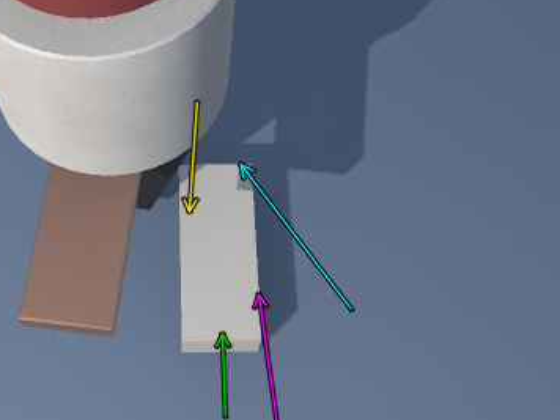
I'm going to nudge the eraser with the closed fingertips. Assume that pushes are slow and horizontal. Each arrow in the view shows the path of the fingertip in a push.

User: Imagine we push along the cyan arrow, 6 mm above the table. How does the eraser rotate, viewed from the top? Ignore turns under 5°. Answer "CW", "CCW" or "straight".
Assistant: CCW
